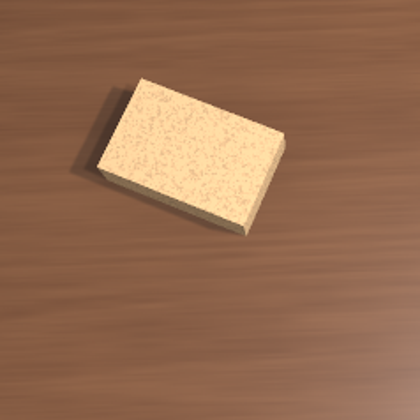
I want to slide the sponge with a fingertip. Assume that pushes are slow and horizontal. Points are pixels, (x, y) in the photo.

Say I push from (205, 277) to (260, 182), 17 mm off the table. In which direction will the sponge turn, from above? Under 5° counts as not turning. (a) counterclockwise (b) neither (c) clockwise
a
